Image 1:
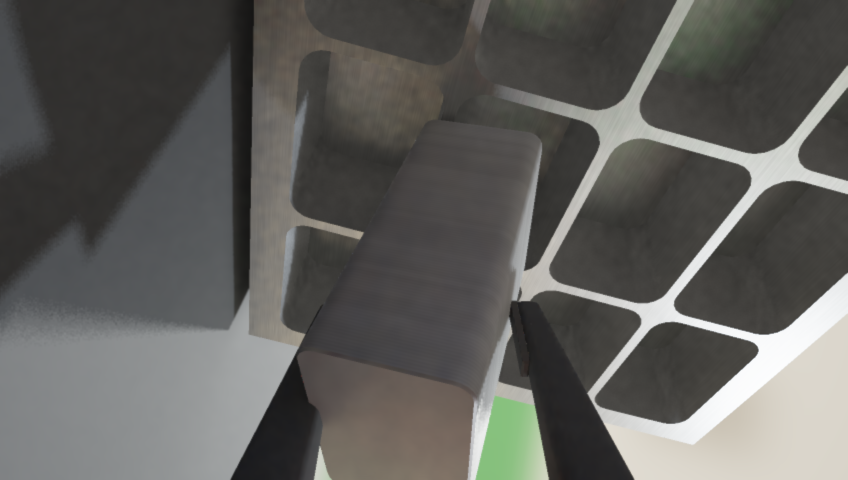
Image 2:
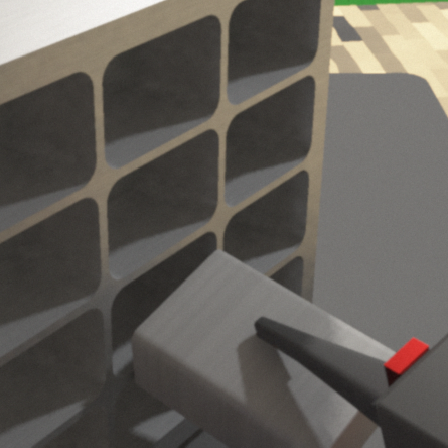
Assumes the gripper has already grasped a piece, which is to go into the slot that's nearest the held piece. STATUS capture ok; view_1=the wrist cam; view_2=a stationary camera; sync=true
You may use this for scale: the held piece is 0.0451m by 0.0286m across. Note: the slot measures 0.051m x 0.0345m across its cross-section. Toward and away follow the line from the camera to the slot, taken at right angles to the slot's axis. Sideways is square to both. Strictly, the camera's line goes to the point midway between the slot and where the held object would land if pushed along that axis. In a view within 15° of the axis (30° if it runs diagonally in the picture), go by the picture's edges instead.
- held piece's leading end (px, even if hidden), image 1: (477, 202)
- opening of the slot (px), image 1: (502, 193)
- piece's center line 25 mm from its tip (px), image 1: (453, 267)
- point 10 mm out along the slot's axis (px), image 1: (500, 218)
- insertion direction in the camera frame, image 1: [0.14, -0.67, 0.73]
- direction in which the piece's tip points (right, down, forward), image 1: [0.28, -0.65, 0.71]
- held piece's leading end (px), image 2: (178, 315)
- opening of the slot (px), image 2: (167, 303)
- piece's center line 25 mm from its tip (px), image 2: (239, 354)
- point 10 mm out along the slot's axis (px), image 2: (190, 315)
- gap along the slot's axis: 2.3 mm
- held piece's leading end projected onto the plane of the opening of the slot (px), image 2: (172, 313)
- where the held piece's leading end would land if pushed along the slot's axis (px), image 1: (477, 196)

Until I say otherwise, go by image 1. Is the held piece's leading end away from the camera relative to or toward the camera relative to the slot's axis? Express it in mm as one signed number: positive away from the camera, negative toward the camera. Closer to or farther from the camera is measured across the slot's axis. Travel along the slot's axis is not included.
1.5

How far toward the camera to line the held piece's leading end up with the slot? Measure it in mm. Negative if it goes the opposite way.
1.5

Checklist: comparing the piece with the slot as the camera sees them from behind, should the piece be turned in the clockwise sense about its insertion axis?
Yes

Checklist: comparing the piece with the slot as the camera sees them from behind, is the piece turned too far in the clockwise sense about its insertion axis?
No

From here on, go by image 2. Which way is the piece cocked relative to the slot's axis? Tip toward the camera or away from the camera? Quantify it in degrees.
7 degrees toward

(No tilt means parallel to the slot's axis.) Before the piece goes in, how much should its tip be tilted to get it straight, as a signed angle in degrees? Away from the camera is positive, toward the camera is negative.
+7°
